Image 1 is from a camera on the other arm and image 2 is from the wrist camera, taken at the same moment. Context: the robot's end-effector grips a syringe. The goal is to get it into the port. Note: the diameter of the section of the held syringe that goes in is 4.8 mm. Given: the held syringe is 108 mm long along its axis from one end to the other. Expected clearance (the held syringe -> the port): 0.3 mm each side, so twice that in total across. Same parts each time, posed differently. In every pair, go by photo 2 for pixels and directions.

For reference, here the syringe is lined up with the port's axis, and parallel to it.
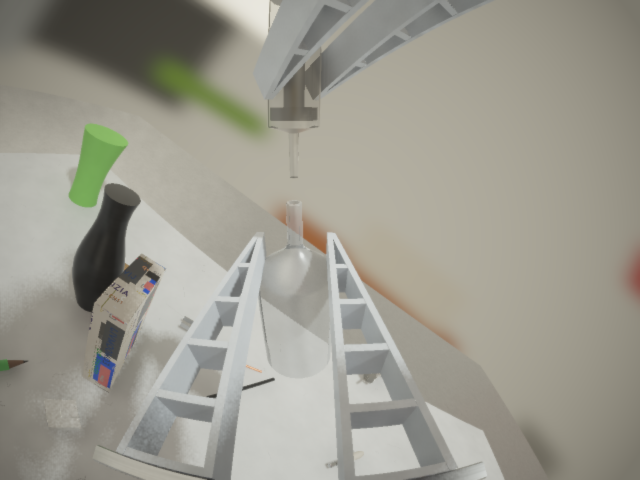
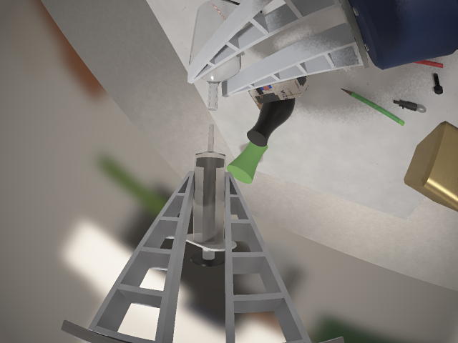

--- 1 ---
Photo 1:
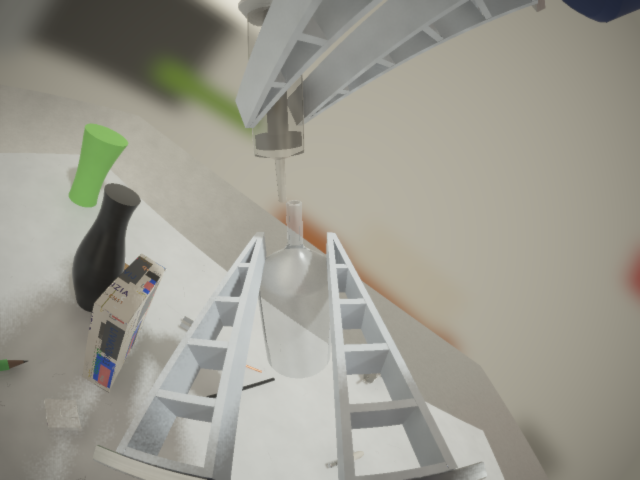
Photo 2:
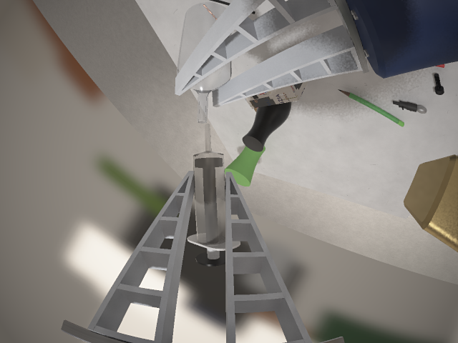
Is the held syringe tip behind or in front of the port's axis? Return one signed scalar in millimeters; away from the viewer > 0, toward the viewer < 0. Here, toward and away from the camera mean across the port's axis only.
3.9

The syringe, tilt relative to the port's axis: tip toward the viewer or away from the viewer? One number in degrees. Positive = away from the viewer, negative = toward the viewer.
-1

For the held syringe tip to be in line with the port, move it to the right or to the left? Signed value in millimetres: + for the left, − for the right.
4.3
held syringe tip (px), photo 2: (207, 124)
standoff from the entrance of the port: 0.6 mm
